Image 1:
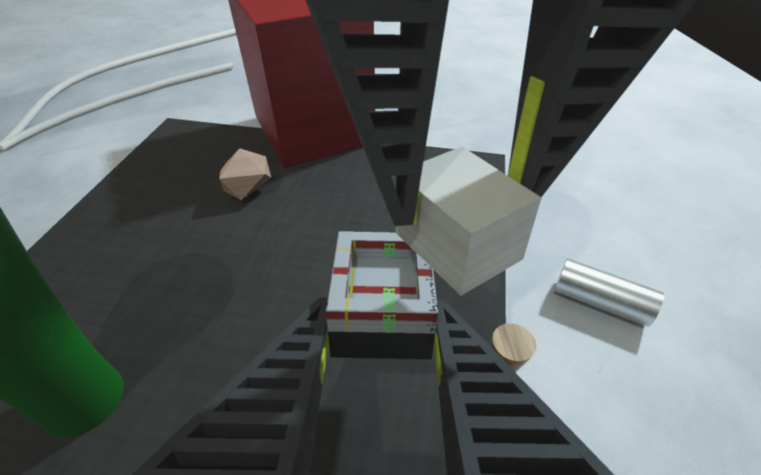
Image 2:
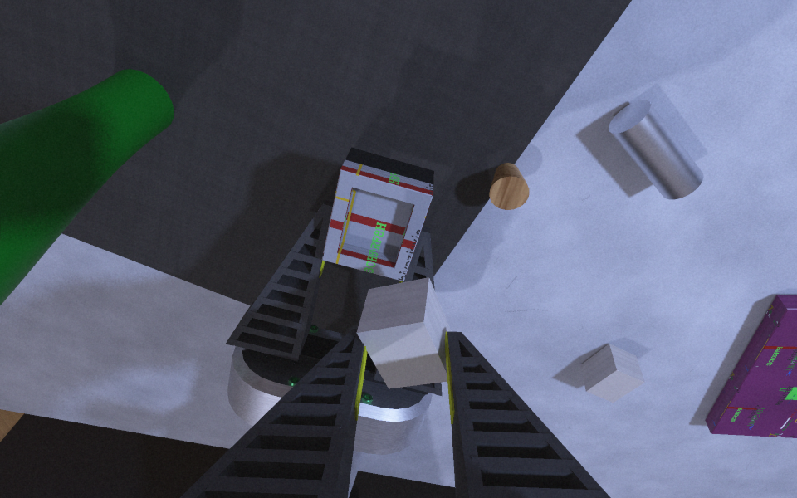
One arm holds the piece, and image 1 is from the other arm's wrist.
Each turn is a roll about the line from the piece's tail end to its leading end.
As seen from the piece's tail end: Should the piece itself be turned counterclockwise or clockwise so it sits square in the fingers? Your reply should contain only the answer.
clockwise

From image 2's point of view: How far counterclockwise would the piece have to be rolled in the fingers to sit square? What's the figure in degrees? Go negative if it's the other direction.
-21
